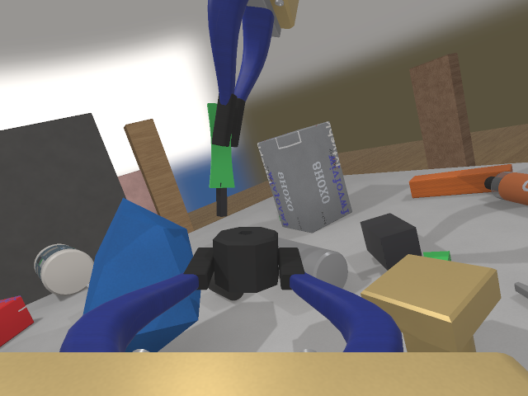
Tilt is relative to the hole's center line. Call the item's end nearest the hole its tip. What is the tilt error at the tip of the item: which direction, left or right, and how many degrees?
Left, 2°
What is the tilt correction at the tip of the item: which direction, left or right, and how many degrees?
Right, 2°
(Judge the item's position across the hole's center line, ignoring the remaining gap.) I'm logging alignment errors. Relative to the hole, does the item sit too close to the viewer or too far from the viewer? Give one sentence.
It sits too far from the viewer.
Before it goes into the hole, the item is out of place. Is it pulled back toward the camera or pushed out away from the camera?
Pushed out
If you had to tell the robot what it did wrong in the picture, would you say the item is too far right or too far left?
I'd say it's too far left.
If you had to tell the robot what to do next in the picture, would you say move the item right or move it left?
I'd say move it right.
